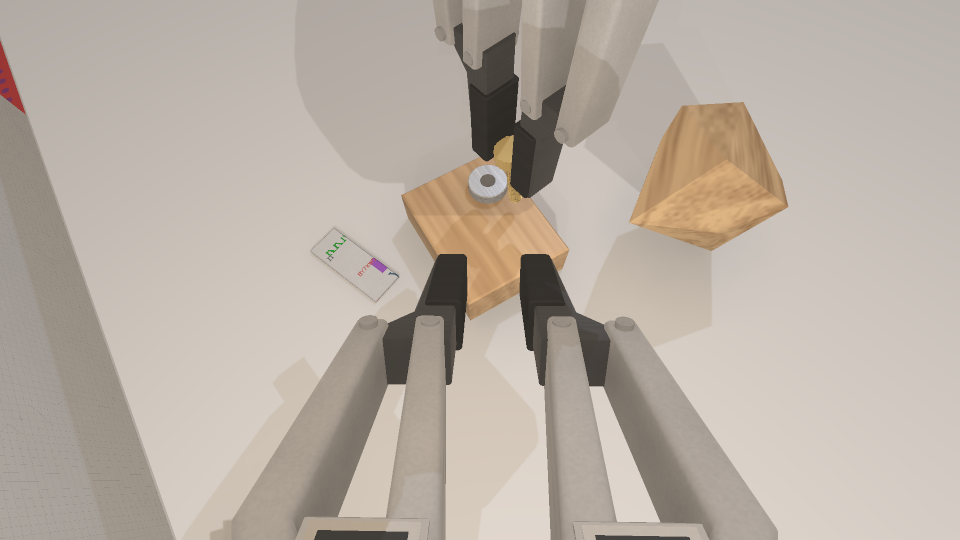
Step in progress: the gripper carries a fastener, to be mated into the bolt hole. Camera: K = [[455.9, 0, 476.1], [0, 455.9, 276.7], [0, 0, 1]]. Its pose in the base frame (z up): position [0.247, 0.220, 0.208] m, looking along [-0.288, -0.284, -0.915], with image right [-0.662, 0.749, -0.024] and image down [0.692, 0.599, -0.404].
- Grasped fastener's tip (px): [515, 197]
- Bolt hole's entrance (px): [487, 180]
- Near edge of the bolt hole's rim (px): [487, 187]
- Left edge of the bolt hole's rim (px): [480, 180]
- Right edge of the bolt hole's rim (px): [495, 180]
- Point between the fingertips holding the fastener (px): [512, 162]
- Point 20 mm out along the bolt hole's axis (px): [487, 153]
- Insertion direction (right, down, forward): [0.02, 0.40, 0.91]
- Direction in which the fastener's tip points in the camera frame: [0.13, 0.45, 0.88]
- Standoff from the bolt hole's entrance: 3.1 mm
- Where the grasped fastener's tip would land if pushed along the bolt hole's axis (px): [515, 201]
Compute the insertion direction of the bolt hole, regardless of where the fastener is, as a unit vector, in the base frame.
[0.00, 0.00, -1.00]
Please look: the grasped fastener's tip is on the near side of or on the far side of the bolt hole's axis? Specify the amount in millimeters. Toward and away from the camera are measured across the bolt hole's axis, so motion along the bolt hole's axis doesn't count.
11.3 mm to the near side
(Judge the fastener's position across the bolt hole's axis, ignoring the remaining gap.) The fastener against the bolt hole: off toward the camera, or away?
toward the camera
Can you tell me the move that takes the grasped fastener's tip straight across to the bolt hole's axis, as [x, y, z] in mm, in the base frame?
[-0.7, -17.4, 0.0]
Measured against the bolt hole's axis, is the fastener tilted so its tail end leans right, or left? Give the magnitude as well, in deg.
6° left
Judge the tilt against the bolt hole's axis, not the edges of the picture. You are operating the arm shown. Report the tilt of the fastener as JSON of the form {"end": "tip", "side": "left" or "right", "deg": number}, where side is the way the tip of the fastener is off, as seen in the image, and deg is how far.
{"end": "tip", "side": "right", "deg": 6}
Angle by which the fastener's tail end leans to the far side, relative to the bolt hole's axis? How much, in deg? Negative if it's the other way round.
3
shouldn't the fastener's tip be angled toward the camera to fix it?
no
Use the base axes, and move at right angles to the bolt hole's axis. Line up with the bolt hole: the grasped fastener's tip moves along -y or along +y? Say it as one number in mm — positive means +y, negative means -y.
-17.4
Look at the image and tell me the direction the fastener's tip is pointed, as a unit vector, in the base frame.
[-0.03, 0.11, -0.99]
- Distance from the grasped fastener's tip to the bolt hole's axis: 17.4 mm
